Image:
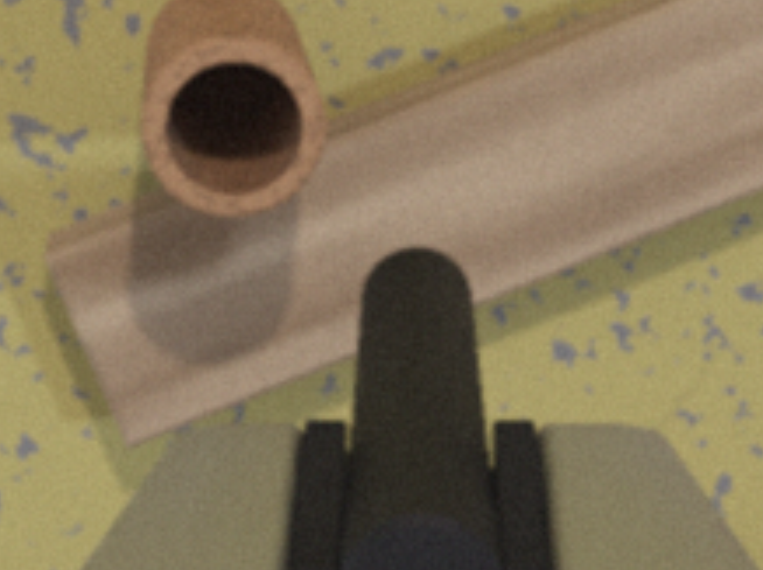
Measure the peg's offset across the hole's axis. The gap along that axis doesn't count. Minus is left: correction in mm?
-12.0 mm
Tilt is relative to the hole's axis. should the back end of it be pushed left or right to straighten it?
right
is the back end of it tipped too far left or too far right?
left
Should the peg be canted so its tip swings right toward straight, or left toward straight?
Left
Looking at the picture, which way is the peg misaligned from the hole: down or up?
Down
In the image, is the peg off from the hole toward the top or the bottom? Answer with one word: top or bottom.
bottom
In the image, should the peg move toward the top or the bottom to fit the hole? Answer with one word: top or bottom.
top
